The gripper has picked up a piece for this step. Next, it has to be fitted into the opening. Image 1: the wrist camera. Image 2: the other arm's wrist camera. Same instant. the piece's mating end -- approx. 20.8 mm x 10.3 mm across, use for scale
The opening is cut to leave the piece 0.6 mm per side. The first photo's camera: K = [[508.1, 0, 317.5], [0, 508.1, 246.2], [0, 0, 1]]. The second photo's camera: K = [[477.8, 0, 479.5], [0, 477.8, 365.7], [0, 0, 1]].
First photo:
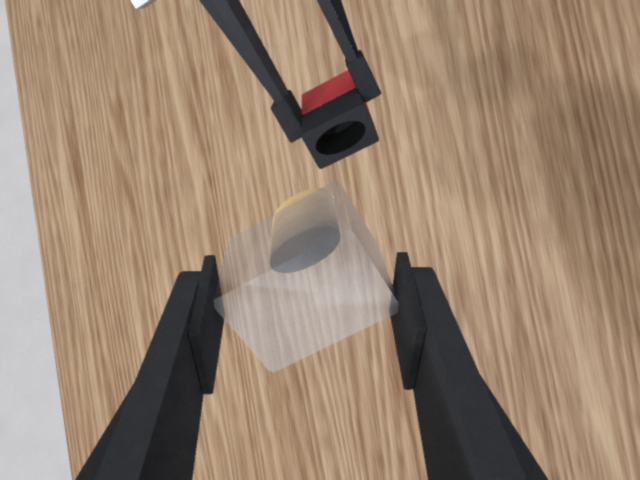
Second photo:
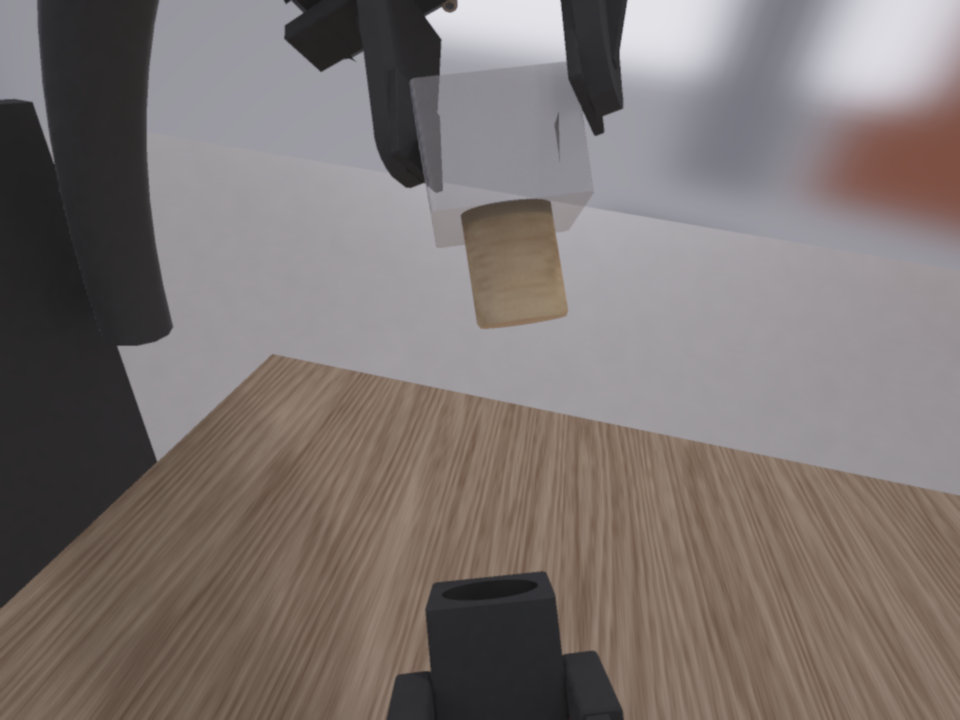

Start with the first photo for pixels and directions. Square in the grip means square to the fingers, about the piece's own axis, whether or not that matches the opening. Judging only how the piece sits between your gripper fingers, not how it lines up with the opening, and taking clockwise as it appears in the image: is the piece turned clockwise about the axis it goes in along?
No

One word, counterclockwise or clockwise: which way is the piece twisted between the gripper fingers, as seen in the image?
counterclockwise

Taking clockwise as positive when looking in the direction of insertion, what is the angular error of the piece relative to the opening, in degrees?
-3°

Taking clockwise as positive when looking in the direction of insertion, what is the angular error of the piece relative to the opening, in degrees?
-3°

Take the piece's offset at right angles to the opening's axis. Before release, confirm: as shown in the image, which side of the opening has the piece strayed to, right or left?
Left

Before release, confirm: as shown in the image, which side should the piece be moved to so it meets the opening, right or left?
Right

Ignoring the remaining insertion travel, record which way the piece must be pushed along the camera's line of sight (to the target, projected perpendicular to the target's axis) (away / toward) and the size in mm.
Away, 1.7 mm

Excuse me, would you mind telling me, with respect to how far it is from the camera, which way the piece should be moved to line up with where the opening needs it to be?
Farther from the camera

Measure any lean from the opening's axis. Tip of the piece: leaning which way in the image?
Left

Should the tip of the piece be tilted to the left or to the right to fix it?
The tip should be tilted to the right.

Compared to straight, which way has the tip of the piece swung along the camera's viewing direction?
Away from the camera

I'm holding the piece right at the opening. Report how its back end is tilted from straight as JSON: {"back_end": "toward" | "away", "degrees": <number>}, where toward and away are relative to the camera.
{"back_end": "toward", "degrees": 3}

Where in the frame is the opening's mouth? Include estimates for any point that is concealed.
(340, 138)

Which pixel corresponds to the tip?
(302, 207)

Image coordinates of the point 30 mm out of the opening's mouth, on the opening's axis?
(345, 168)

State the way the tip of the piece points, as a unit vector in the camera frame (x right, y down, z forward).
[-0.05, -0.50, 0.87]

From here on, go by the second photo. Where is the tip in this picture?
(523, 321)

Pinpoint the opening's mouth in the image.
(489, 589)

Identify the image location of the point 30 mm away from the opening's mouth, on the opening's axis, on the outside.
(476, 456)

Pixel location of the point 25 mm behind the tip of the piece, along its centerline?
(506, 213)

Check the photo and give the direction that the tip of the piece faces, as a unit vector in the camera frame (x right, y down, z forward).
[0.15, 0.99, -0.06]

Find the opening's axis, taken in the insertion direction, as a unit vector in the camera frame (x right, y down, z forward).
[0.10, 0.99, -0.10]

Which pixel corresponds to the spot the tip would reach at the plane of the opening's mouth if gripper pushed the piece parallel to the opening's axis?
(554, 595)

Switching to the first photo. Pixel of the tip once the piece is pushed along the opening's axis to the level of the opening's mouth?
(301, 137)

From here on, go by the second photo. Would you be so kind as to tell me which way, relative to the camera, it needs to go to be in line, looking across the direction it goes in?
Away from the camera
